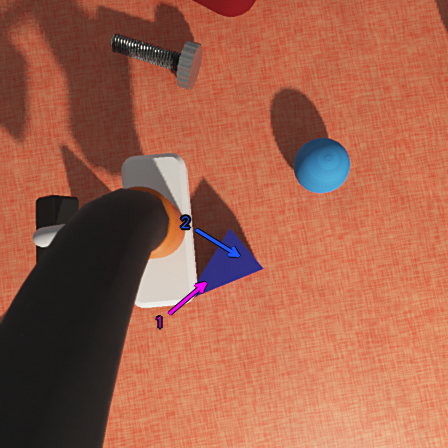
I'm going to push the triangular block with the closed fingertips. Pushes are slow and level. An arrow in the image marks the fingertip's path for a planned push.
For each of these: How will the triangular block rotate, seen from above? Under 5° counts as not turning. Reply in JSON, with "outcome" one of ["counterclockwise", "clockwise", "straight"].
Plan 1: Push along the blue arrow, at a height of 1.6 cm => {"outcome": "clockwise"}
